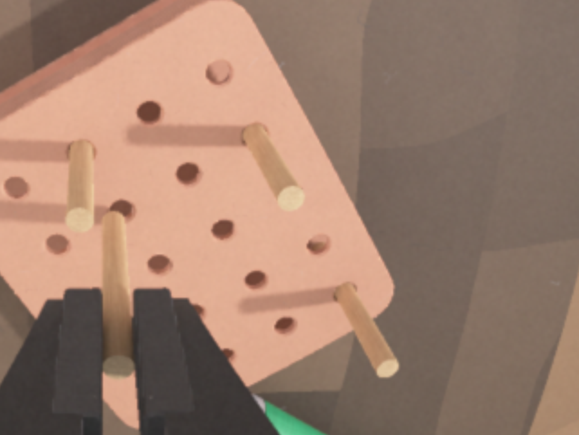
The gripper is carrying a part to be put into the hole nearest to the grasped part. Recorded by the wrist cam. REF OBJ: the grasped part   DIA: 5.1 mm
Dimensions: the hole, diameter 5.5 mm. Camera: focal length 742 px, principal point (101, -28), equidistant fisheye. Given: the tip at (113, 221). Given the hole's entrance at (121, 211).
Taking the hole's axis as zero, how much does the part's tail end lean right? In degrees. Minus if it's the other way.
-1
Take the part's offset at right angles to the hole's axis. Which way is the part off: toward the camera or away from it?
Away from the camera, 0.8 mm.
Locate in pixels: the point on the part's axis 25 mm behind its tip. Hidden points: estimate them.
(115, 277)
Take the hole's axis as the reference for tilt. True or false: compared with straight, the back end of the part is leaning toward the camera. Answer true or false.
true
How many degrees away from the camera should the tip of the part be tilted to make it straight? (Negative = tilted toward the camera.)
-2°
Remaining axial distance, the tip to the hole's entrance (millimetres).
3.1 mm
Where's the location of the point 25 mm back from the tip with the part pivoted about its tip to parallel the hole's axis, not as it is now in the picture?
(117, 281)
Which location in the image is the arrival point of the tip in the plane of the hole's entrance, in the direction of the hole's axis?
(112, 215)
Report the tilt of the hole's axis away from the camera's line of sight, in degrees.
28
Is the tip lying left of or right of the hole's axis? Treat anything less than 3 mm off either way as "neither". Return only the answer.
neither
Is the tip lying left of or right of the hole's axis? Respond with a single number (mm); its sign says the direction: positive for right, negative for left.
-2.0
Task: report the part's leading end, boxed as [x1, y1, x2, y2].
[102, 211, 124, 231]
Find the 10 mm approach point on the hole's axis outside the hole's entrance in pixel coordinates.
(123, 232)
